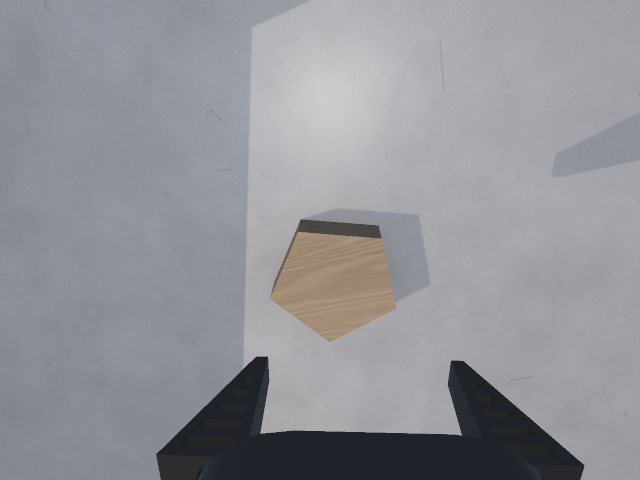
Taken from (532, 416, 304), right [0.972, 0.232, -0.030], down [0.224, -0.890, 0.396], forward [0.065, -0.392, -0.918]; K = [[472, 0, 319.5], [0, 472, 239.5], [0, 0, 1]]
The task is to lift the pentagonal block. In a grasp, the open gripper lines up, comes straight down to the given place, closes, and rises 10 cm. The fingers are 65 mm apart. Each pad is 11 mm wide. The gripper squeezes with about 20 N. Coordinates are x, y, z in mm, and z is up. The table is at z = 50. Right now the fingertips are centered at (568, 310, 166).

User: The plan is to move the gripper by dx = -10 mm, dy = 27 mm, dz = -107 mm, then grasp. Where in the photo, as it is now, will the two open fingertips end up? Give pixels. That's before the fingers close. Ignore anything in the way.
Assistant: (286, 199) and (405, 200)

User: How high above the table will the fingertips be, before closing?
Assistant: 10 mm

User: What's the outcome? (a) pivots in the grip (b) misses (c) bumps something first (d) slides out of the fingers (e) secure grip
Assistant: b

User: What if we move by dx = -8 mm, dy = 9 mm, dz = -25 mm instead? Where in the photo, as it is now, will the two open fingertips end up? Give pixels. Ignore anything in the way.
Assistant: (261, 308) and (424, 311)

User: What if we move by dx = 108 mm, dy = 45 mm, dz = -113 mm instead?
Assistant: (498, 215) and (616, 216)
